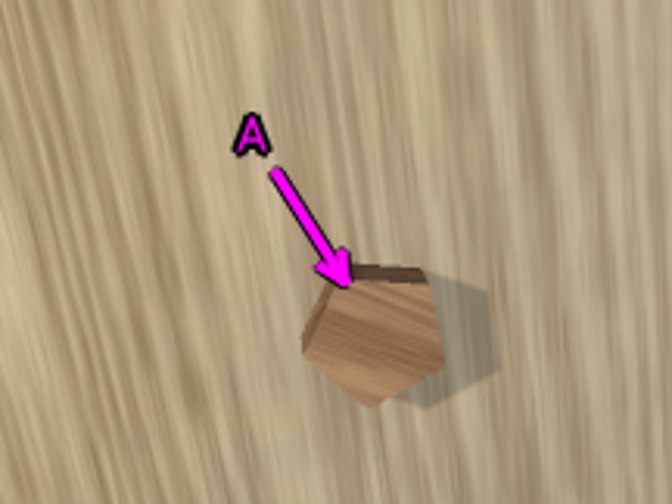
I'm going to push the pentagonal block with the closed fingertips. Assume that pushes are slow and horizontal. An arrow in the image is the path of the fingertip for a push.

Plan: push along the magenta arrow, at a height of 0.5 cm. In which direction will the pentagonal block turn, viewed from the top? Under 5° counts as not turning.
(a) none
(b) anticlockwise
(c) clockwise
a
